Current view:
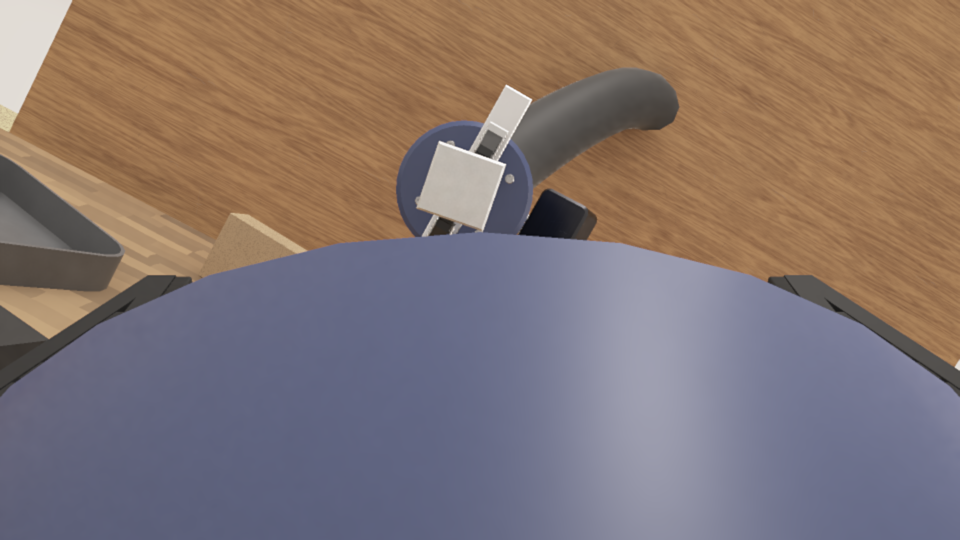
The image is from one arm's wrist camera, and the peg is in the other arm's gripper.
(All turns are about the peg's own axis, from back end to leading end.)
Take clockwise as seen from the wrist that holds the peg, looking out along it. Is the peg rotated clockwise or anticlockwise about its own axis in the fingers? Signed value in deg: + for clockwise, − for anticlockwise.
10
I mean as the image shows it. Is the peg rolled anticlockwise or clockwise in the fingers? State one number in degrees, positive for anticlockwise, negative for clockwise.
10
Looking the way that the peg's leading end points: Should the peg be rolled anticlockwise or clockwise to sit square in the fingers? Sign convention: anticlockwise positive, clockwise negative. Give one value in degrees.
10
